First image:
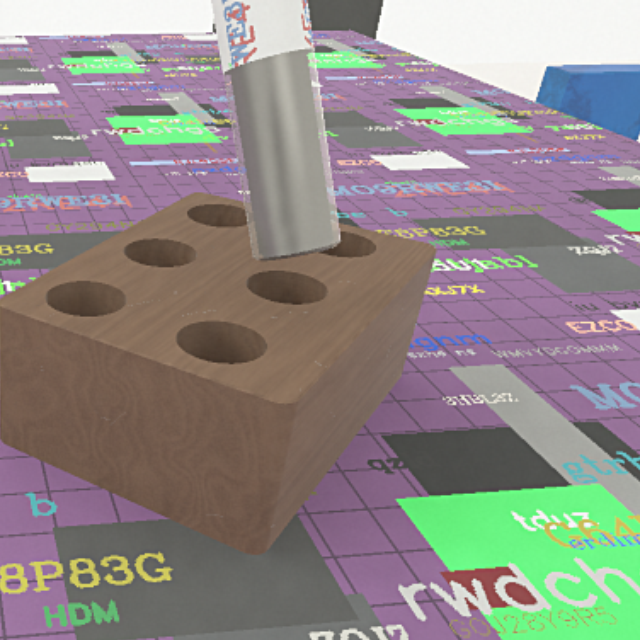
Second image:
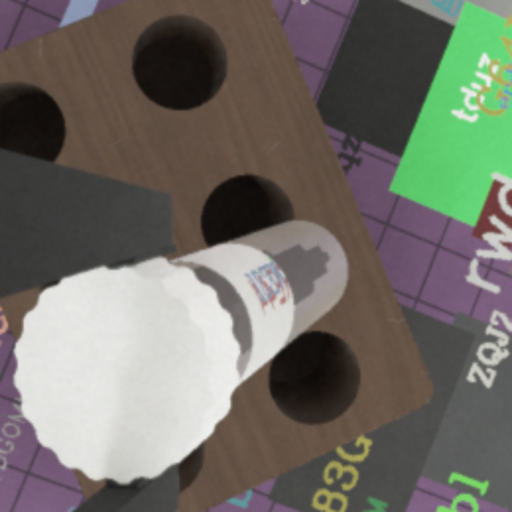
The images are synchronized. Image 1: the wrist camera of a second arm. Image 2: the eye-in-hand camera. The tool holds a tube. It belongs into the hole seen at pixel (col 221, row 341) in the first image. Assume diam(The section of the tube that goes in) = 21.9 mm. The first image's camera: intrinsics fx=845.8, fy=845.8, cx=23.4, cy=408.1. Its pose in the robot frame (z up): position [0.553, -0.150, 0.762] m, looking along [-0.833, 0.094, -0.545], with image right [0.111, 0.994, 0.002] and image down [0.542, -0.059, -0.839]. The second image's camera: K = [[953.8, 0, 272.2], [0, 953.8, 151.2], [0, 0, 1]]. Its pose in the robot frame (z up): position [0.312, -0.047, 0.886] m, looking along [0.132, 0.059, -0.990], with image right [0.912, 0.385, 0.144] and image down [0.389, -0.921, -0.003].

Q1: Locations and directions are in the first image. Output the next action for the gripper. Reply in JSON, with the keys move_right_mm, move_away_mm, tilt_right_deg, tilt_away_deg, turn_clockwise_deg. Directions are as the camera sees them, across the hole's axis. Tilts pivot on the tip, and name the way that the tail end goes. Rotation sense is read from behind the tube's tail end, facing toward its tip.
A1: {"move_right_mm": -14.8, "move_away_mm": -24.6, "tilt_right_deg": 18, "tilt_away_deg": -16, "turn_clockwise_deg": 0}
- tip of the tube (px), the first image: [296, 252]
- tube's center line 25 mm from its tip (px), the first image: [281, 155]
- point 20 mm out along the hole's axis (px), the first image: [231, 267]
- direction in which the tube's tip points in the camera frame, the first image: [0.22, 0.95, 0.21]
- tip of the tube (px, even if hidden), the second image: [300, 269]
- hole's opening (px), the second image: [314, 377]
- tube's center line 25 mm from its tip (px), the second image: [269, 286]
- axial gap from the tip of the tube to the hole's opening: 16 mm
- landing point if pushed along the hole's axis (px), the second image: [288, 261]
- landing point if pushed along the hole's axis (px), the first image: [286, 307]
